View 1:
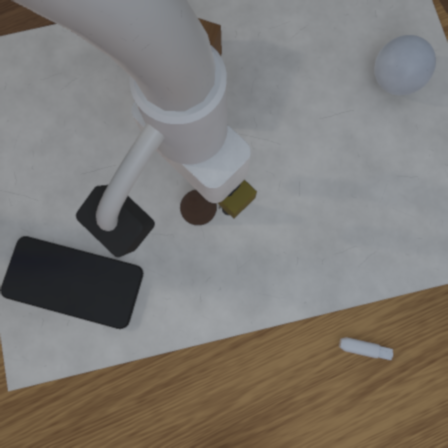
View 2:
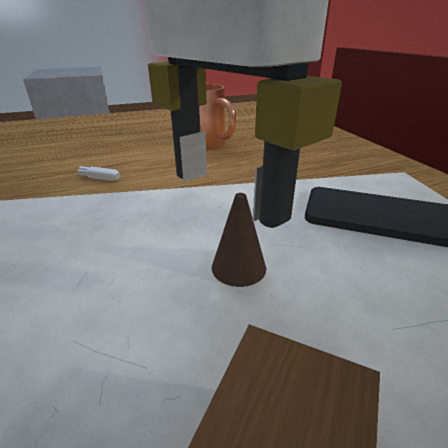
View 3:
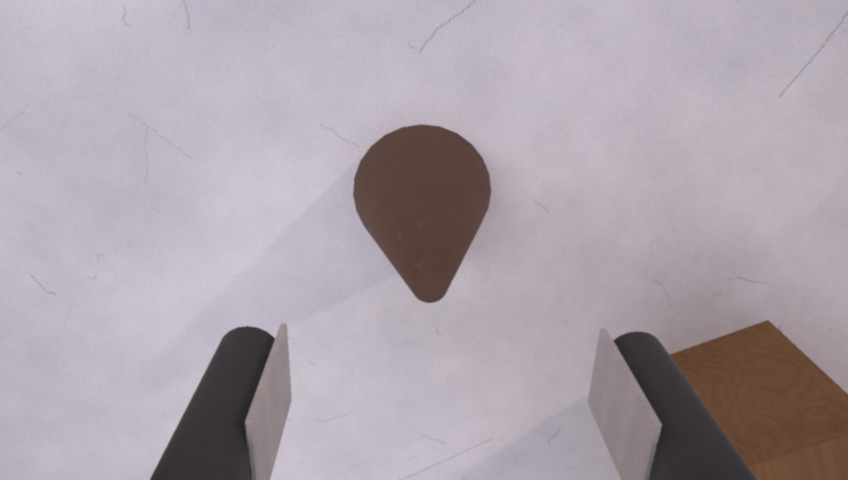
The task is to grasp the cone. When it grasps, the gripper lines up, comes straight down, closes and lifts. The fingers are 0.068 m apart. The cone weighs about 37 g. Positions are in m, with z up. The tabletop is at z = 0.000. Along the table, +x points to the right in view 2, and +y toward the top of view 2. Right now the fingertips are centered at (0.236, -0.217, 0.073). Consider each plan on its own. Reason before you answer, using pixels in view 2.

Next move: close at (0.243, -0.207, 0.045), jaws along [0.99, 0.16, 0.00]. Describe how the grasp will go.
Open fingertips: (189, 226) and (281, 218)
Their height above the table: 0.045 m
Way in: clear.
The fingers overlap it by 0.021 m from their tips.
Width at the pads: 0.019 m
Once gripped, the pads press on it about 15° from head-on.
Weight: about 37 g
Center of mass: (239, 248), 0.000 m horizontally from the middle of where it's gripped
The pads can hold that.
Answer: It's held firmly, and lifts cleanly.

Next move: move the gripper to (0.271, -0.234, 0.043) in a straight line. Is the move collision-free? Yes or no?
Path of the gripper's tip: (226, 194) to (280, 246)
Height above the table: 0.073 m to 0.043 m
After 0.033 m, a finger hits the cone at (233, 207).
Answer: No
